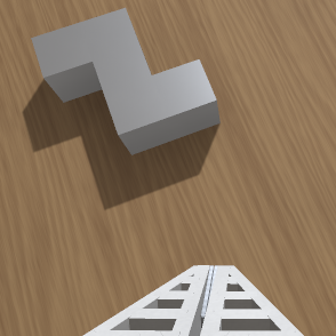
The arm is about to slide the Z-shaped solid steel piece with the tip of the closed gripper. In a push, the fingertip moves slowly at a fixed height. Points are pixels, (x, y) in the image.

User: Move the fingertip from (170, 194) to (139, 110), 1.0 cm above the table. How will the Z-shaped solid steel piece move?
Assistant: It slides along with almost no turn.
